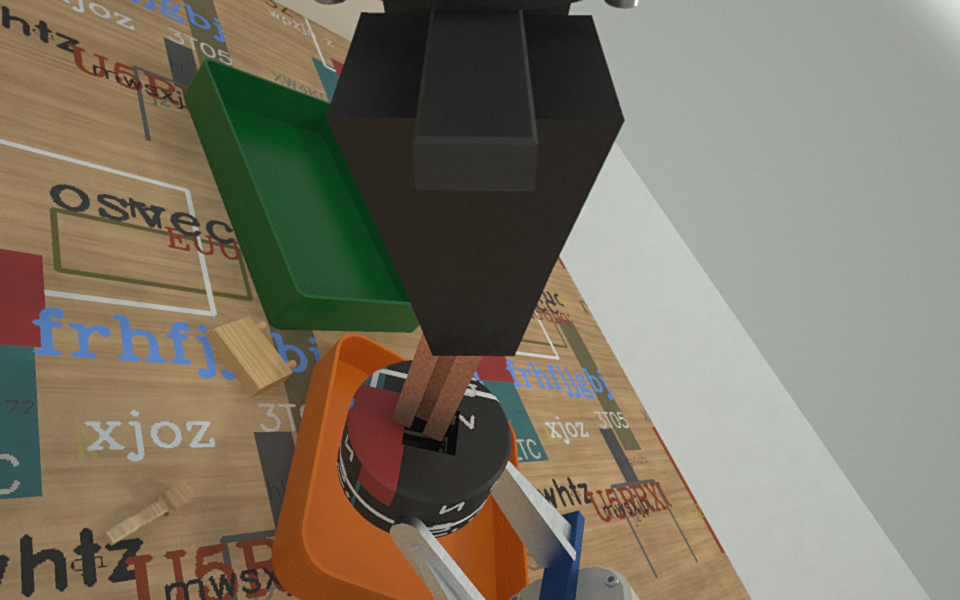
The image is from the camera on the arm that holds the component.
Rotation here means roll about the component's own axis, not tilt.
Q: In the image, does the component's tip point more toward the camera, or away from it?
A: away

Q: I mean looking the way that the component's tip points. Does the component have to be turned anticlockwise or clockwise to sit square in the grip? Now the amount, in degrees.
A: 16° anticlockwise
